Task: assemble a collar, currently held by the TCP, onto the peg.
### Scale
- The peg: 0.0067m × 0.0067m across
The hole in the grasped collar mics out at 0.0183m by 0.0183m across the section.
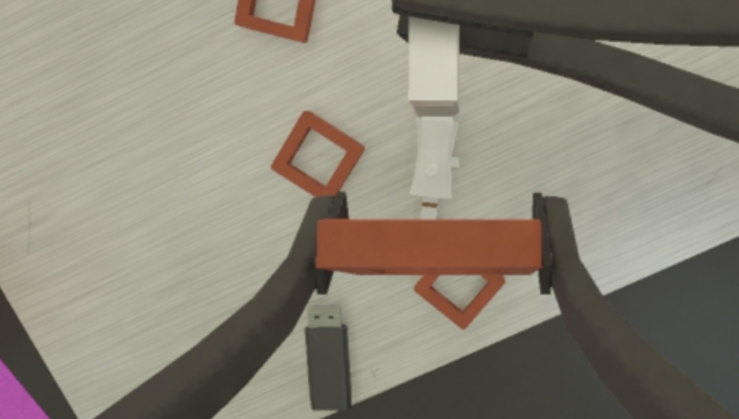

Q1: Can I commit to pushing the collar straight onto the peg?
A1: Yes. It's lined up and straight, so push it straight on.

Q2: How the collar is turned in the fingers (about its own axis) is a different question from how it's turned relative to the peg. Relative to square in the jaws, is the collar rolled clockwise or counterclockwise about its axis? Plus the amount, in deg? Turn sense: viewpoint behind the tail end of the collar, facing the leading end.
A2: 1° counterclockwise

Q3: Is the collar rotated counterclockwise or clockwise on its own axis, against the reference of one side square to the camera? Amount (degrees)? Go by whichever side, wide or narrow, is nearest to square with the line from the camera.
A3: 5° counterclockwise
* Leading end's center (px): (437, 230)
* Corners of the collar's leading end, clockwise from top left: (314, 219), (542, 218), (530, 238), (358, 238)
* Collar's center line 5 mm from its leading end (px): (437, 264)
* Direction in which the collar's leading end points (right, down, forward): [0.00, -1.00, 0.08]
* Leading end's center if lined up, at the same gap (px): (434, 227)
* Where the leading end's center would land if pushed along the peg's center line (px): (438, 117)
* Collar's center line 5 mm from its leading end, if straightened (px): (437, 264)
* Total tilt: 0°
